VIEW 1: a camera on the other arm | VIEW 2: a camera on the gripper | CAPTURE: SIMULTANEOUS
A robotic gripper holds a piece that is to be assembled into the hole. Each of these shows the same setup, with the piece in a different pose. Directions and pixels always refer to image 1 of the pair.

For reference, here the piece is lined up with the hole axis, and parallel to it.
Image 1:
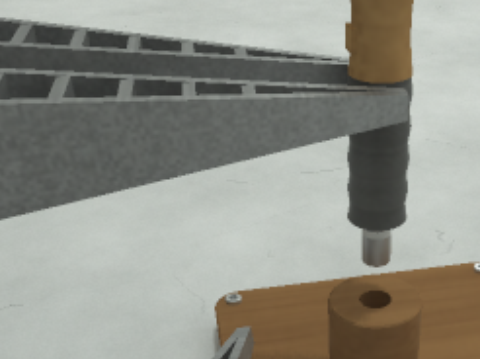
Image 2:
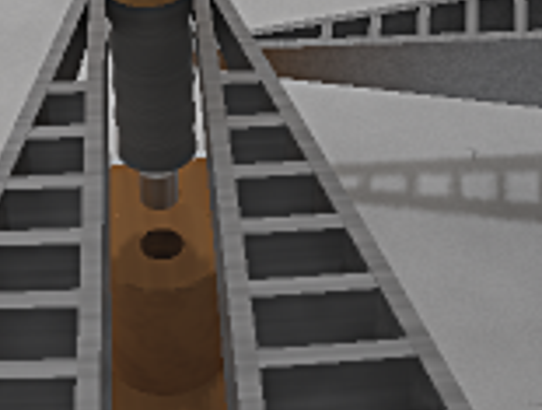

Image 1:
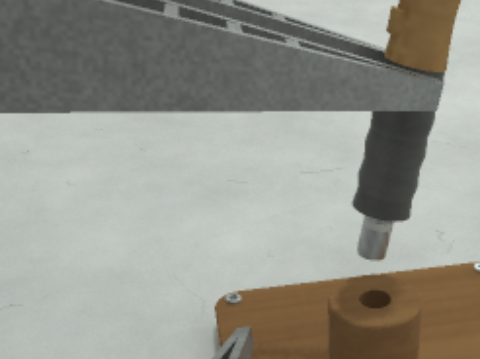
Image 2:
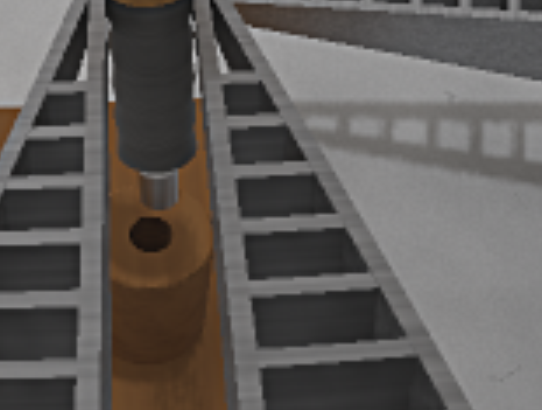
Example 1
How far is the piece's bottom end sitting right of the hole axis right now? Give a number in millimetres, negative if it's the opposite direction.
-1.1

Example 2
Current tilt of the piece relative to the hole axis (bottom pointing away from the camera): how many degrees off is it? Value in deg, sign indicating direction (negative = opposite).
-6

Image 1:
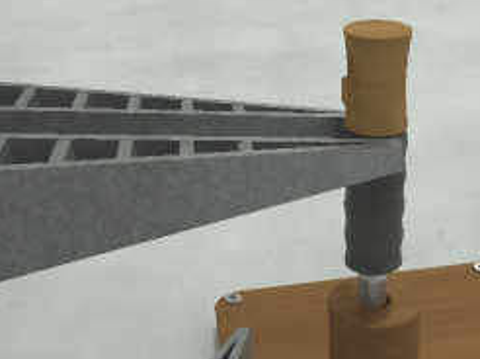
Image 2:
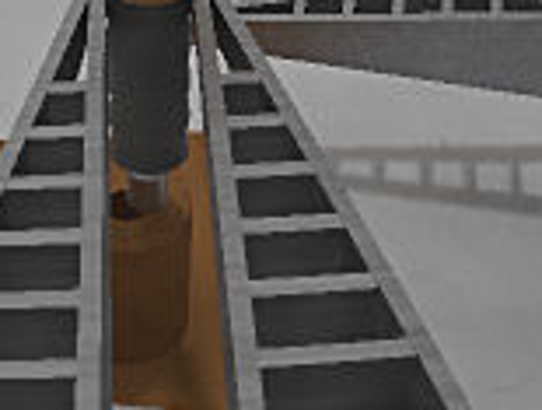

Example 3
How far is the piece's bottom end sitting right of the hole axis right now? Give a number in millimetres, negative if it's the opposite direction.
-0.6

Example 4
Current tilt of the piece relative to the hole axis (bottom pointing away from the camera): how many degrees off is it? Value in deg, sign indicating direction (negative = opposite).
0

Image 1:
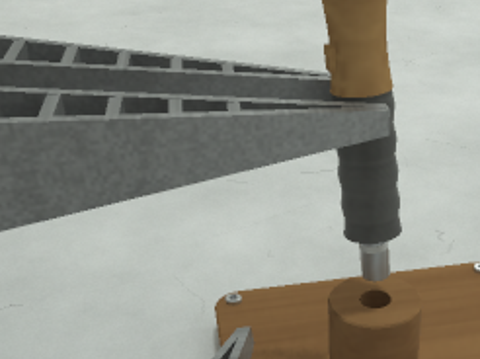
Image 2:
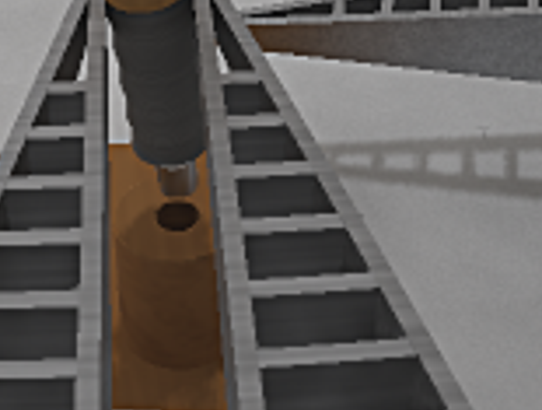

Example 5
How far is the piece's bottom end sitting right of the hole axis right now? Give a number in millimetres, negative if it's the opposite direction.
0.1

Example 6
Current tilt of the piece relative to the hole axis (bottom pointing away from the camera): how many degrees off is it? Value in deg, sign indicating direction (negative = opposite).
-4

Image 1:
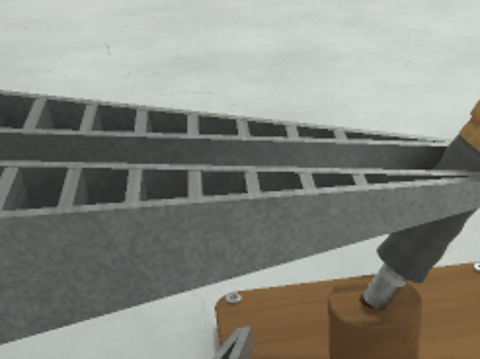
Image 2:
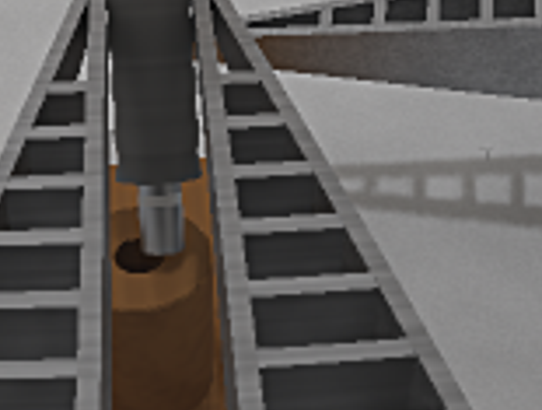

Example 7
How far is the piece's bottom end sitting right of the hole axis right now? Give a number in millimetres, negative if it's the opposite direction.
-0.1

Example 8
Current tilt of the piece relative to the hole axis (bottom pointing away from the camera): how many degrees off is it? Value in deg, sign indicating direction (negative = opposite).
-8
